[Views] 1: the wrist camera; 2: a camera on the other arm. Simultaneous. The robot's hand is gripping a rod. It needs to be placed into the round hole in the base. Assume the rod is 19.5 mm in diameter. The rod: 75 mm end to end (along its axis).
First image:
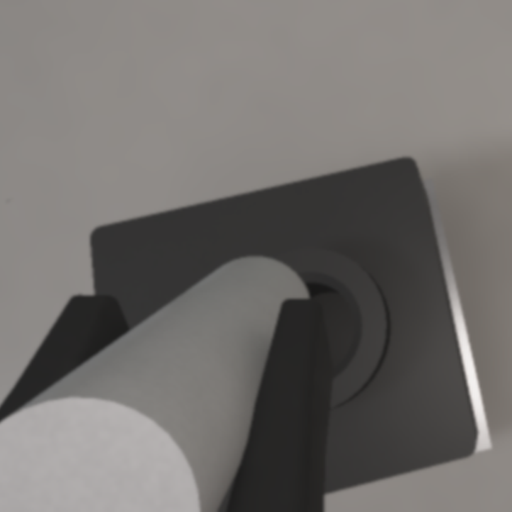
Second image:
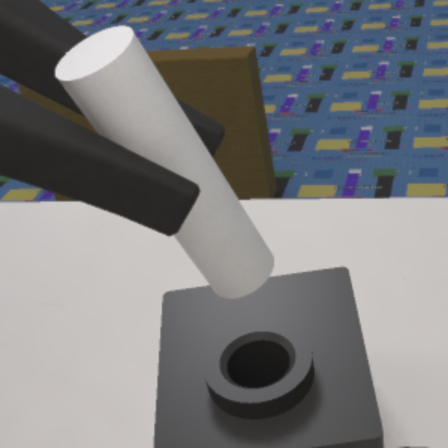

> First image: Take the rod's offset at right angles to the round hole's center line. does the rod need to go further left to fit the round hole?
no

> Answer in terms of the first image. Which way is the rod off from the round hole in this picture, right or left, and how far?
Left, 1.3 mm

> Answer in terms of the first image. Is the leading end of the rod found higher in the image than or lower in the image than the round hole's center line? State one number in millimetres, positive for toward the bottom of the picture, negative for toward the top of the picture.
-0.7

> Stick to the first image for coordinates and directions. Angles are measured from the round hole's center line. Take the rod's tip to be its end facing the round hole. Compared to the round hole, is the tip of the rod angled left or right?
Left.

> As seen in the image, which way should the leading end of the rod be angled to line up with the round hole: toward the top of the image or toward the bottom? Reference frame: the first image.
bottom

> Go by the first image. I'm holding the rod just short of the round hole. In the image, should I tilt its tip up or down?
Down
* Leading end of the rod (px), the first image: (253, 313)
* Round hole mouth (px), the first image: (305, 328)
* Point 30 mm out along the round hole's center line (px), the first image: (269, 320)
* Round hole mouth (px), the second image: (257, 359)
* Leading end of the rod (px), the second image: (243, 271)
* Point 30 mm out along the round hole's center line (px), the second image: (242, 289)
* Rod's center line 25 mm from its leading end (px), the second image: (201, 210)
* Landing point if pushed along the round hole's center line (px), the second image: (260, 356)
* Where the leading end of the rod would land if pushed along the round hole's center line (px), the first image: (299, 325)

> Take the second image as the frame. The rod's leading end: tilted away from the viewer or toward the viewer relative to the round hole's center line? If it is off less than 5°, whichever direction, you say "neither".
neither
